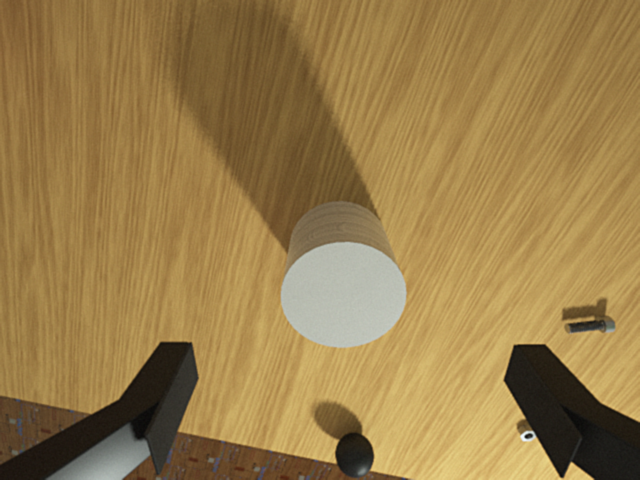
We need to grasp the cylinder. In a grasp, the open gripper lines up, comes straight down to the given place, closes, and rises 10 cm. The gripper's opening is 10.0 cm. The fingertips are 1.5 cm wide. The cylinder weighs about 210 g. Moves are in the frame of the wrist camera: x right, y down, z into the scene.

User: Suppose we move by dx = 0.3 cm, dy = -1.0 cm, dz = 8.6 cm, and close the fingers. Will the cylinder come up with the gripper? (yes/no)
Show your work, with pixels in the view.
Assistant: Open fingertips: (253, 291) and (432, 292)
Their height above the table: 6.0 cm
Way in: clear.
The fingers overlap it by 0.4 cm from their tips.
Width at the pads: 6.8 cm
Once gripped, the pads press on it head-on.
Weight: about 210 g
Center of mass: (340, 269), 0.2 cm horizontally from the middle of where it's gripped
The pads can hold that.
Answer: yes

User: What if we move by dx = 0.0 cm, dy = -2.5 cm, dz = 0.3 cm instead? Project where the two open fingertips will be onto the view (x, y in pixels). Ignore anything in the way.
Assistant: (198, 281) and (503, 283)

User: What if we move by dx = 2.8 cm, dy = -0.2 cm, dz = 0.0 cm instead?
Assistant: (283, 354) and (595, 356)
